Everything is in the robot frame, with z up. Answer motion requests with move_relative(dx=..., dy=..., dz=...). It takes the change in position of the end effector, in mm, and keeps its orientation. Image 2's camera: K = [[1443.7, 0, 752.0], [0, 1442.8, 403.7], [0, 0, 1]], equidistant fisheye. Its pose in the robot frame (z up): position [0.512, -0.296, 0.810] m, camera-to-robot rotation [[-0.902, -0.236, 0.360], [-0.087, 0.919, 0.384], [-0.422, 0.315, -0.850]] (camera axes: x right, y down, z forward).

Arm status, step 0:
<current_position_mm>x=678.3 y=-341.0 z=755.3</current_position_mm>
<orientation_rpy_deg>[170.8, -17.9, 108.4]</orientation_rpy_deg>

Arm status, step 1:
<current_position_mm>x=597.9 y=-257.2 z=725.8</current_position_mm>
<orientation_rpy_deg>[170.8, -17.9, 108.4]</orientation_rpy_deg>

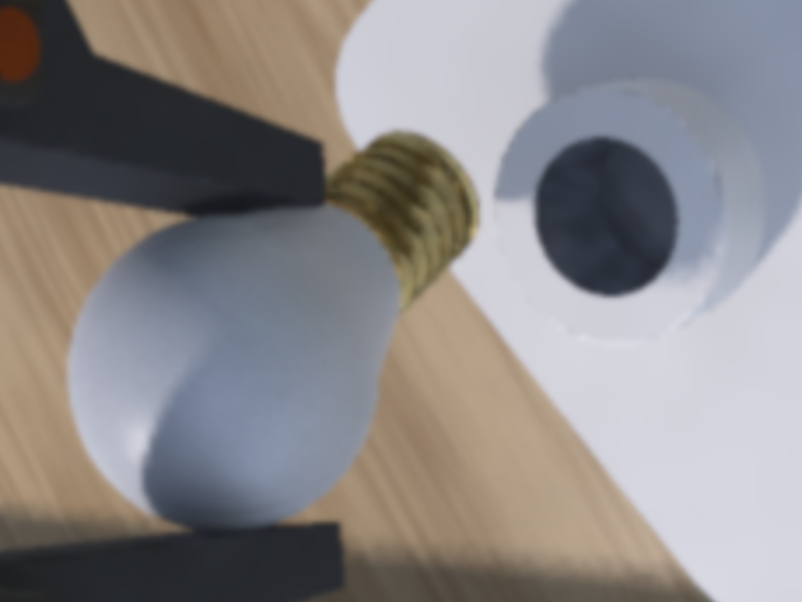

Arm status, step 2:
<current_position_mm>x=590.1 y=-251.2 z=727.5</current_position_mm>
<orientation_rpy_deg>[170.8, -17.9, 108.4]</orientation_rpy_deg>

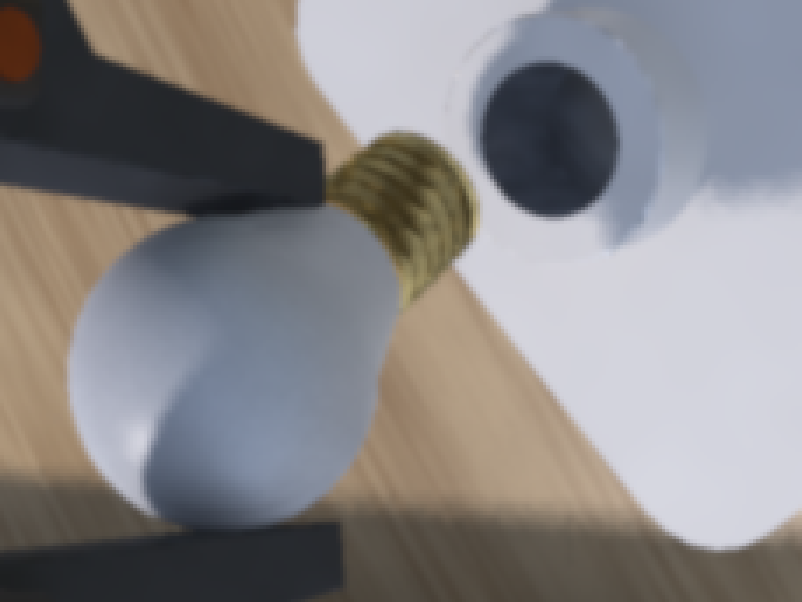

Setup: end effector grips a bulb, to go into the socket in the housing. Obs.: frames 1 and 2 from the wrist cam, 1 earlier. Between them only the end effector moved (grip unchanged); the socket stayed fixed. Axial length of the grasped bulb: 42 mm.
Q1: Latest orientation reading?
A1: [170.8, -17.9, 108.4]

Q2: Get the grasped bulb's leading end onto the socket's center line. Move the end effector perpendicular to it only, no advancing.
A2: move_relative(dx=-6.9, dy=-4.7, dz=-0.7)

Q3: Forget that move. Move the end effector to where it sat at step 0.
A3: move_relative(dx=88.2, dy=-89.8, dz=27.8)
